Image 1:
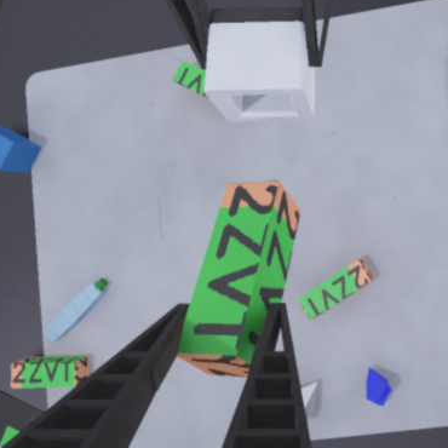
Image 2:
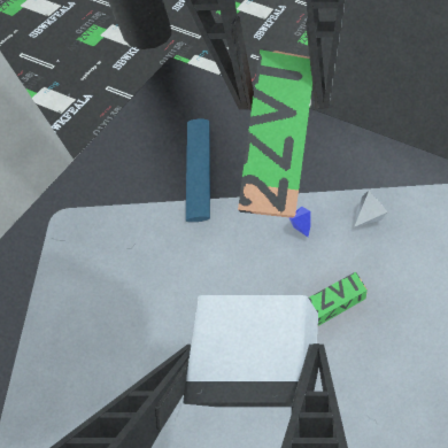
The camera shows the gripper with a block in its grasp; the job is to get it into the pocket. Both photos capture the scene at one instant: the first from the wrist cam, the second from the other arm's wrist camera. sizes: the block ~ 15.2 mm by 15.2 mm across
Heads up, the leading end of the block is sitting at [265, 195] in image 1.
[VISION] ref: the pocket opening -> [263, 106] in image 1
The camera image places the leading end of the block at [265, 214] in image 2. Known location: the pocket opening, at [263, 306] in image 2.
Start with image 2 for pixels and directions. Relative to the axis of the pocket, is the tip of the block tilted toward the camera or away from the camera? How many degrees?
away, 21 deg
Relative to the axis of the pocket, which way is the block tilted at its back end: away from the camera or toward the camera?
toward
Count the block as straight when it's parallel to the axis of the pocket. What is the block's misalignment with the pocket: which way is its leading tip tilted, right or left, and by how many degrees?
Left, 2 degrees
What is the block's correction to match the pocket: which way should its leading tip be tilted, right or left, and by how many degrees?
Right, 2 degrees
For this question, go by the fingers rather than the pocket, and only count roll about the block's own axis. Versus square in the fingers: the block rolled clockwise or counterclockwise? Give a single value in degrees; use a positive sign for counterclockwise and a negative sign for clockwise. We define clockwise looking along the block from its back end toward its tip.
16
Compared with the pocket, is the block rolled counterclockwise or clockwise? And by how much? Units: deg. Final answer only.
counterclockwise, 15 deg
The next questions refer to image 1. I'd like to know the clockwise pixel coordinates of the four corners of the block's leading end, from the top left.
[230, 183], [278, 180], [298, 207], [253, 209]
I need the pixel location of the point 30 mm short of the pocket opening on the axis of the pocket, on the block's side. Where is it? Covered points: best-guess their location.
[258, 211]
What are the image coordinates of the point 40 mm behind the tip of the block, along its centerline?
[226, 345]
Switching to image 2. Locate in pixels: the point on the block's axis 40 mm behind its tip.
[284, 76]
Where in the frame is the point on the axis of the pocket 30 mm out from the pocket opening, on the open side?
[273, 200]
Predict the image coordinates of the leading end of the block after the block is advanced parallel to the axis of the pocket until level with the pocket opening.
[256, 306]
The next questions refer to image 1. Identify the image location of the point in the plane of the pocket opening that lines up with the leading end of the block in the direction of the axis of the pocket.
[268, 106]
